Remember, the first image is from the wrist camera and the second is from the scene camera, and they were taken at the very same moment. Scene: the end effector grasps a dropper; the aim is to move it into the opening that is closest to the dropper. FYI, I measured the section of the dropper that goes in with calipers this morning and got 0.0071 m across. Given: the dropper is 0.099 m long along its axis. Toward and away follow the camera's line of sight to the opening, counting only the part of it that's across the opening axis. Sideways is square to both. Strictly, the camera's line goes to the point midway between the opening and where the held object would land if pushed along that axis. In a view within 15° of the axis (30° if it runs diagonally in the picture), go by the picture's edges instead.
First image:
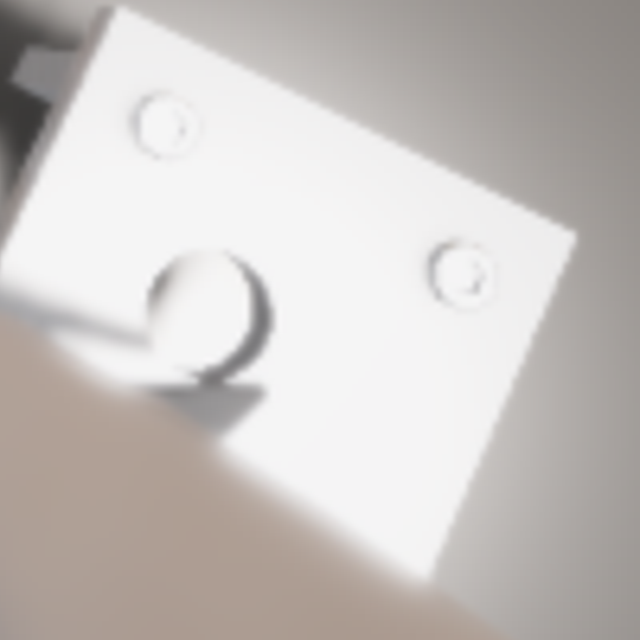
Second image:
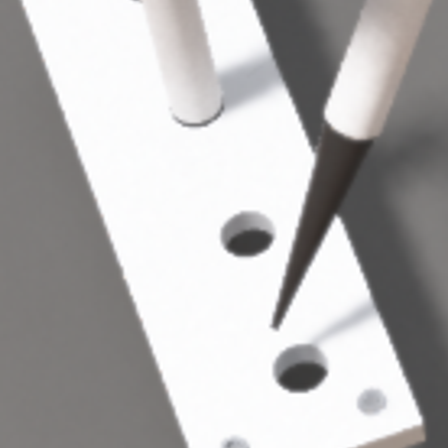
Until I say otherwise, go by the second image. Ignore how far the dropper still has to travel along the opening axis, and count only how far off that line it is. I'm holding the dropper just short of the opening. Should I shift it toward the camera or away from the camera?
I should shift it toward the camera.

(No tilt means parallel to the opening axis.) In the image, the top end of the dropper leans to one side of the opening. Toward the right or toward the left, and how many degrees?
Toward the right, 27°

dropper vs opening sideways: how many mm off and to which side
2 mm, left

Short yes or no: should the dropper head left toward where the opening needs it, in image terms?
No

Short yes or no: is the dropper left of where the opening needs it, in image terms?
Yes

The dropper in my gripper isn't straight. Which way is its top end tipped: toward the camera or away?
Away from the camera.

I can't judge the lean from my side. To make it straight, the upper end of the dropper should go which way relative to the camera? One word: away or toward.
toward

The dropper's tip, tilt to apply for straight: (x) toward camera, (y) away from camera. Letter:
y
